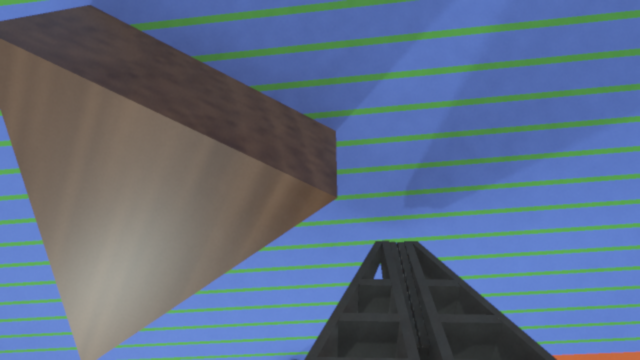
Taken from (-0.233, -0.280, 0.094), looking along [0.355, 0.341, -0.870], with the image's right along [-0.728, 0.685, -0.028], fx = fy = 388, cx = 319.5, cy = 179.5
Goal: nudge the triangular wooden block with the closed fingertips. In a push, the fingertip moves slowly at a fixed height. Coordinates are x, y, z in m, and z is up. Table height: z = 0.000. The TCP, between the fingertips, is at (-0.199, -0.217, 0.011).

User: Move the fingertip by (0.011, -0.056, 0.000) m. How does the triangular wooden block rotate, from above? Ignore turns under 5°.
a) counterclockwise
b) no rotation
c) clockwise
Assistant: a
